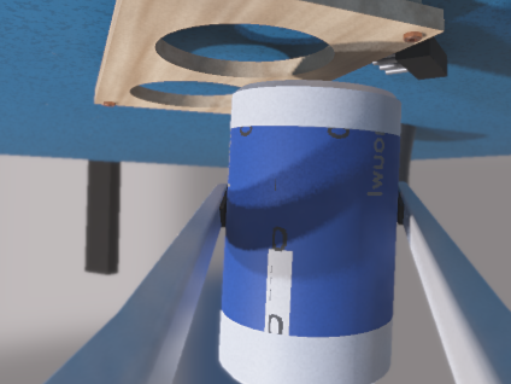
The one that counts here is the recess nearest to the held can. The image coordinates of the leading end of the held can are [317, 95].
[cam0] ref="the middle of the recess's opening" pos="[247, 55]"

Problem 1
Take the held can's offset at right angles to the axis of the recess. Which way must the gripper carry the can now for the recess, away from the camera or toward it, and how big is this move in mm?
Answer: Toward the camera, 2.3 mm.
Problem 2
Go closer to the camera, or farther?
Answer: Closer.
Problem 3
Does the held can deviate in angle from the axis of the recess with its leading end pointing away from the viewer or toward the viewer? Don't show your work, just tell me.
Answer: Toward
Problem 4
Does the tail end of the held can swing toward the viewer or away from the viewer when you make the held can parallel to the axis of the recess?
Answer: Toward
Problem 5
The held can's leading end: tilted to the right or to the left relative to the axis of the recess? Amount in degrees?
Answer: Right, 3.0 degrees
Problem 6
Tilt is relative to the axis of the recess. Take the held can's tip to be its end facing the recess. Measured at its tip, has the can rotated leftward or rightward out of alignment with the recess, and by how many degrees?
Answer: Rightward, 3.0°
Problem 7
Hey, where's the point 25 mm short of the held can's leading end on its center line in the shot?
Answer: [313, 179]
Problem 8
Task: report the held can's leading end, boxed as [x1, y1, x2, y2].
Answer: [240, 79, 394, 106]
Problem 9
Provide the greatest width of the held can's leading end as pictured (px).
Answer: 155 px
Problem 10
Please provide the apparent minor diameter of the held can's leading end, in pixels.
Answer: 26 px
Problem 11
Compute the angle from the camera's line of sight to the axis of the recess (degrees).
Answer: 73.0 degrees
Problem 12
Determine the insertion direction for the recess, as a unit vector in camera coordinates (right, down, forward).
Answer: [-0.01, -1.00, 0.08]
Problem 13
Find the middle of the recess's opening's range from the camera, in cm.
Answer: 13.7 cm
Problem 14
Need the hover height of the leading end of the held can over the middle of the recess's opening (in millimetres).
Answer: 11.0 mm
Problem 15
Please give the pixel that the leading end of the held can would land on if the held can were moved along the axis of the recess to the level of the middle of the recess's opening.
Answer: [316, 58]
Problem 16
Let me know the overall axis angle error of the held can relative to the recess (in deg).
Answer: 4.4 degrees
